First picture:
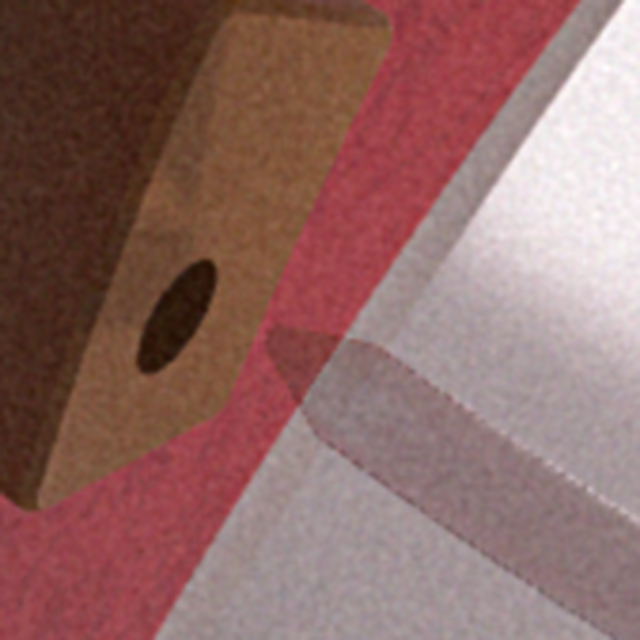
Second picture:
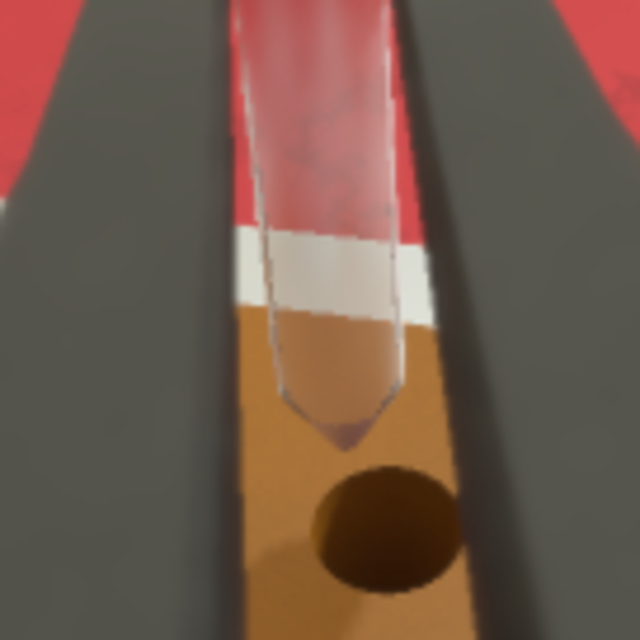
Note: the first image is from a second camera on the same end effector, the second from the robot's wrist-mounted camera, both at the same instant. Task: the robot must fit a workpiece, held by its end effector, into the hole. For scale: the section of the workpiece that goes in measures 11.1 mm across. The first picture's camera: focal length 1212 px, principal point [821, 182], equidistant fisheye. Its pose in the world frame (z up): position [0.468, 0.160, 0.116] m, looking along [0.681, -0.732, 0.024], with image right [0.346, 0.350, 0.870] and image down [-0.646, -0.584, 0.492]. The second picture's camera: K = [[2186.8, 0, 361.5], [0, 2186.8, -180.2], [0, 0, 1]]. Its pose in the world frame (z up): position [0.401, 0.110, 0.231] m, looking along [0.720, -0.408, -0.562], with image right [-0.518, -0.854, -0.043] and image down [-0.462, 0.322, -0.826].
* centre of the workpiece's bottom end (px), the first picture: [272, 335]
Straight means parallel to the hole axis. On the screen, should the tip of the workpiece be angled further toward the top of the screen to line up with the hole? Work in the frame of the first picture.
No
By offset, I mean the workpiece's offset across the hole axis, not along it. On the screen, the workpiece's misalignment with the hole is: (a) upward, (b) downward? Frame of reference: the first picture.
(a) upward
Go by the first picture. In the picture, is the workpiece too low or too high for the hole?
It's too high in the picture.
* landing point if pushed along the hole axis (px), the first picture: [196, 284]
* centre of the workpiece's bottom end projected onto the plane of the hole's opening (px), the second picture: [350, 511]
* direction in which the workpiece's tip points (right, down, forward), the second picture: [0.04, 0.77, 0.64]
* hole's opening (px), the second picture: [388, 528]
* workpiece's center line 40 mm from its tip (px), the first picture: [602, 565]
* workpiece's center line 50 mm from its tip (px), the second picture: [313, 38]
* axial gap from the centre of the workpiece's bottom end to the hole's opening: 10.0 mm
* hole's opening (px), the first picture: [177, 317]
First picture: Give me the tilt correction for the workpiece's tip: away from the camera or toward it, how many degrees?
Toward the camera, 5°
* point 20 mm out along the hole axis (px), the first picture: [334, 422]
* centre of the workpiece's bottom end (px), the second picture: [345, 437]
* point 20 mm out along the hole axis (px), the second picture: [379, 376]
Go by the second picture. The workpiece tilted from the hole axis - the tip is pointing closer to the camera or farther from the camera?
farther
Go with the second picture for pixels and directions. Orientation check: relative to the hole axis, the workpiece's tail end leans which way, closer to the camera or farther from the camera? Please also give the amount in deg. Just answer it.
closer, 6°
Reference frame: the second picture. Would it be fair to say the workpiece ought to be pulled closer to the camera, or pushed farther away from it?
pulled
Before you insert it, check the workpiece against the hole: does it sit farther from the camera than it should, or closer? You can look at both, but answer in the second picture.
Farther
